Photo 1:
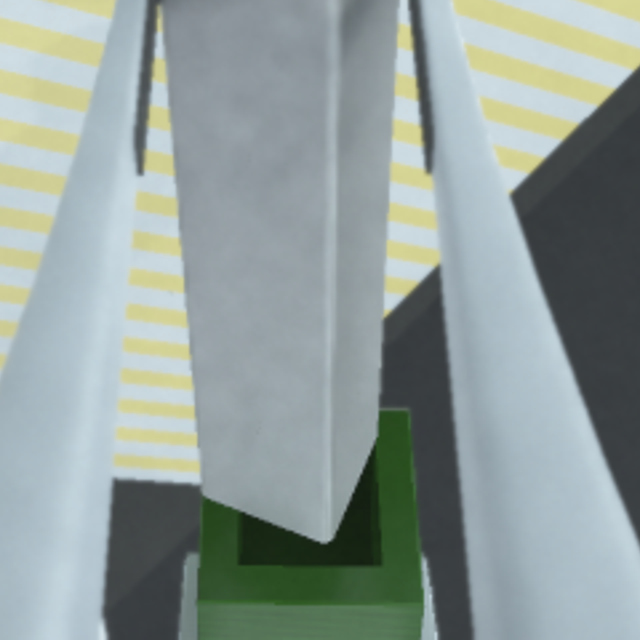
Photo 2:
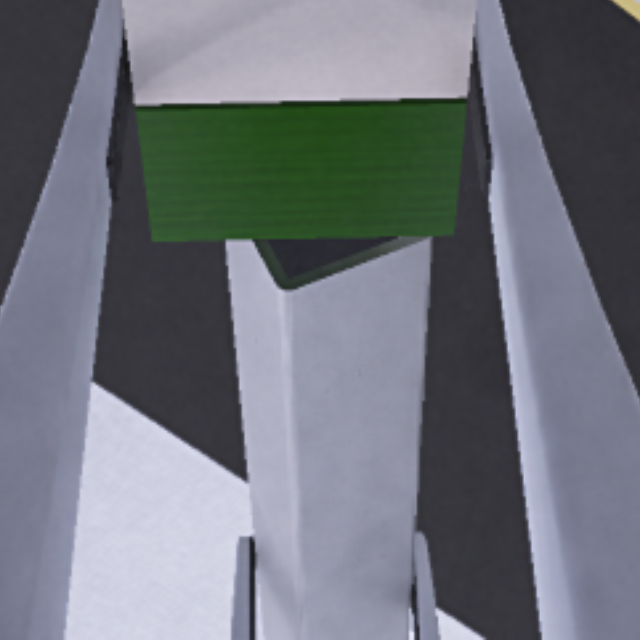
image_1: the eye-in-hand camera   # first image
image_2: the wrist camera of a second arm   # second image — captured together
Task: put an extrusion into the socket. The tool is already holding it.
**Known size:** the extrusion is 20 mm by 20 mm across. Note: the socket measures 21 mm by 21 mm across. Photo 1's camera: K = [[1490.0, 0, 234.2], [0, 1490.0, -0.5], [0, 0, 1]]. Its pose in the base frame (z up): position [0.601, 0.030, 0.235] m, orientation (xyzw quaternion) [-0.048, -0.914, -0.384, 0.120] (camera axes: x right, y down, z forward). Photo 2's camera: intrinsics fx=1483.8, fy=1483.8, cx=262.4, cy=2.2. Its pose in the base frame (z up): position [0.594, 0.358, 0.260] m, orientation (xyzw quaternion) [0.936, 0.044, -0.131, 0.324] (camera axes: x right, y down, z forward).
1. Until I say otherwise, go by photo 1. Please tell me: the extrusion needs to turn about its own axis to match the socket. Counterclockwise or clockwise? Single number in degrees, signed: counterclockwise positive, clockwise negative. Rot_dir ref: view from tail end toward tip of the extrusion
23
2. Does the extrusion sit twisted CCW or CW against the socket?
It sits twisted 23° CW.
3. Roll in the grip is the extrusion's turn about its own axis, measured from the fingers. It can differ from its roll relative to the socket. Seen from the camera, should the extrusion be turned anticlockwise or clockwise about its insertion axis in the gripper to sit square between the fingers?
Anticlockwise
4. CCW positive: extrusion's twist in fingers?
-23°
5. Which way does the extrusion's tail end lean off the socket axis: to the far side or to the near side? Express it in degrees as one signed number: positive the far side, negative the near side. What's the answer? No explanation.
0
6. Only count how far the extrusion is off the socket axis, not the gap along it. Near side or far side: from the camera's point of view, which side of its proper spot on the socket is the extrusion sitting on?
Near side
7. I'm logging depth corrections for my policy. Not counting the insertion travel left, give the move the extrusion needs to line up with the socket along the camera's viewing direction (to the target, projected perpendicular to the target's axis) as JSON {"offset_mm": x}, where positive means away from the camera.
{"offset_mm": 1.2}
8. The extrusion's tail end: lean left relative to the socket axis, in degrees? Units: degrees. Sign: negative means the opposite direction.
1
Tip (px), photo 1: [290, 461]
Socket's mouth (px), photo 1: [308, 500]
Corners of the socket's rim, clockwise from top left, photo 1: [239, 438], [375, 439], [382, 567], [236, 565]
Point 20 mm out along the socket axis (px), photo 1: [310, 423]
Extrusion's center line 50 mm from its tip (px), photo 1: [287, 232]
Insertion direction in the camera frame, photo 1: [0.02, 0.76, 0.65]
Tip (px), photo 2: [323, 203]
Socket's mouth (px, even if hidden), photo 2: [299, 128]
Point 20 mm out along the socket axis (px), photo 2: [301, 237]
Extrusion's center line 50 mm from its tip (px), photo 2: [328, 425]
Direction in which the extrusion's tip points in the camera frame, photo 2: [-0.04, -0.73, -0.68]
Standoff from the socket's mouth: 12.2 mm
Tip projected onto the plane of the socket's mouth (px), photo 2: [323, 135]
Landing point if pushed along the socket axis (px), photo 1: [290, 506]
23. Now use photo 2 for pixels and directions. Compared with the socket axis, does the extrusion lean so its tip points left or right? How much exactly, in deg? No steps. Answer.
Left, 1 degree
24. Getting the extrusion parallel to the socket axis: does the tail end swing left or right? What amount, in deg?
Left, 1 degree
